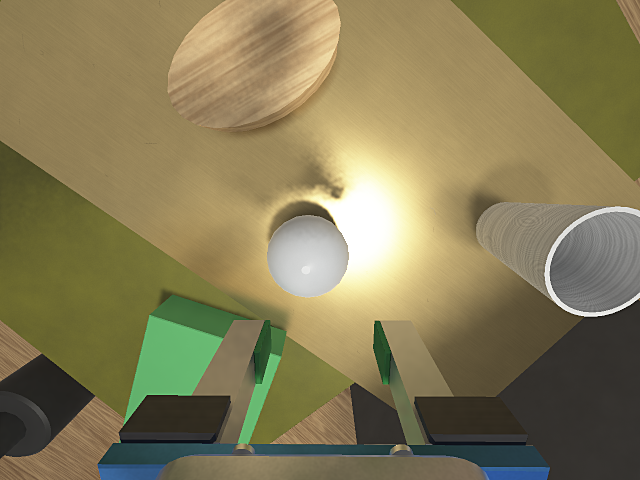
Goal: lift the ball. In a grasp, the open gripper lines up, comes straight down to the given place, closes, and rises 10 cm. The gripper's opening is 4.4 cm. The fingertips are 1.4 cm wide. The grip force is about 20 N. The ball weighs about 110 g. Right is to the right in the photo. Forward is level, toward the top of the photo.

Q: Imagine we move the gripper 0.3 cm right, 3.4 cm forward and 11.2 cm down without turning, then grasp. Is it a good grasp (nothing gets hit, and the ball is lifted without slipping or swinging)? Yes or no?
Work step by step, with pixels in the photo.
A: Open fingertips: [297, 213] and [355, 213]
Their height above the table: 5.6 cm
Way in: clear.
Between the pads: nothing. They close 0.6 cm to the side of it.
Answer: No

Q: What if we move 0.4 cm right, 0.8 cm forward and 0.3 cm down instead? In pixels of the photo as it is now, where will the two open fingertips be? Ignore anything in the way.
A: [280, 314] and [381, 314]

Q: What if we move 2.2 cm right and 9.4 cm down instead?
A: [322, 263] and [382, 263]

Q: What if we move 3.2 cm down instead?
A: [281, 299] and [363, 300]

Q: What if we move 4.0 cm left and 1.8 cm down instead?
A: [196, 313] and [285, 313]
